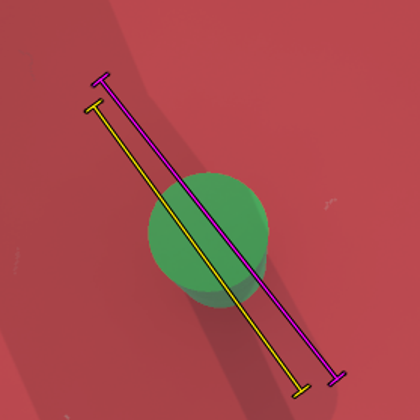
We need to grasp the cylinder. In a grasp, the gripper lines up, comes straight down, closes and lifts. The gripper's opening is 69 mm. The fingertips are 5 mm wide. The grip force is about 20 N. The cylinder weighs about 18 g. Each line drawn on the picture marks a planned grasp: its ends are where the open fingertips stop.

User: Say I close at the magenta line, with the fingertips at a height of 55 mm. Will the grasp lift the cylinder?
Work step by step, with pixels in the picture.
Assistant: Open fingertips: [100, 79] and [337, 379]
Way in: clear.
Between the pads: nothing. They close 4 mm short of it.
Answer: No.
